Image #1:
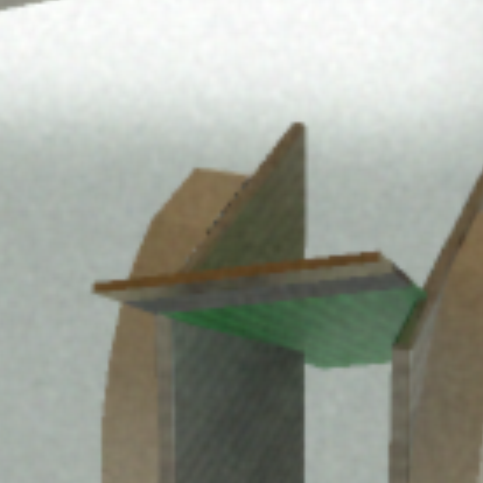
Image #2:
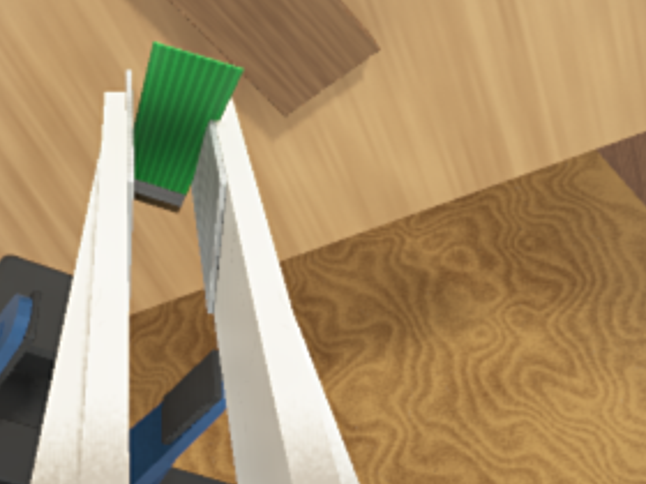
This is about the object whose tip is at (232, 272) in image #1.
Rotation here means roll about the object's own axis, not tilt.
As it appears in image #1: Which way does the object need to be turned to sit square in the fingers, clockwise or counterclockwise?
clockwise
